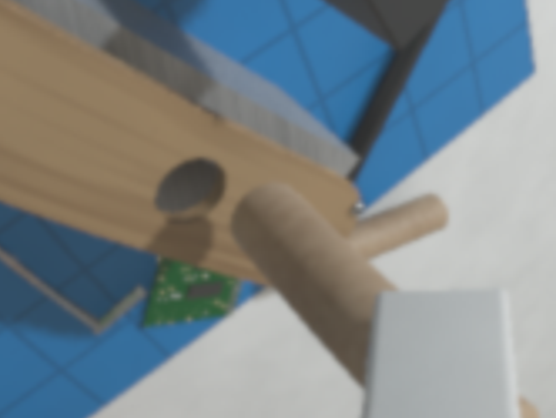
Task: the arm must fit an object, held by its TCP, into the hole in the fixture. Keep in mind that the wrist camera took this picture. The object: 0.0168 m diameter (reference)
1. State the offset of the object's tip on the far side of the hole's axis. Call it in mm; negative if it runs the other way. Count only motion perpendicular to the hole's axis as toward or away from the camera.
4.4

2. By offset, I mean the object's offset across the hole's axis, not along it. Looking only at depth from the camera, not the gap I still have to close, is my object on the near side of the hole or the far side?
It's on the far side.

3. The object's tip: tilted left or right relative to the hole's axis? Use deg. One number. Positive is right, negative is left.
0

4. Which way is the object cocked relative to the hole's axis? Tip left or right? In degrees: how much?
0 deg

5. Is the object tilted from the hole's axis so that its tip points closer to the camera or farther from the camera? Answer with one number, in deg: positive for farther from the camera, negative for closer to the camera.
9

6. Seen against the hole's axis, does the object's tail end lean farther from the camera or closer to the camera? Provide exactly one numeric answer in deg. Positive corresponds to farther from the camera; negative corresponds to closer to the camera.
-9

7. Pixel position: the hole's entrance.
(191, 192)

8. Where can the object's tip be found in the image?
(262, 213)

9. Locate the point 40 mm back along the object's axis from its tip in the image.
(364, 321)

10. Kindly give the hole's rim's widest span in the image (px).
79 px

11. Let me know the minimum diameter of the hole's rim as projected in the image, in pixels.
58 px

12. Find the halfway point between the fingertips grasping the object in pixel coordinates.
(445, 360)

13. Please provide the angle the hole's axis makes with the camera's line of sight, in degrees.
44 deg

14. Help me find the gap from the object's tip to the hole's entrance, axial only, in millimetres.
14.1 mm

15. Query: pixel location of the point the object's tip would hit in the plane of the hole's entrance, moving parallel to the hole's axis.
(230, 177)
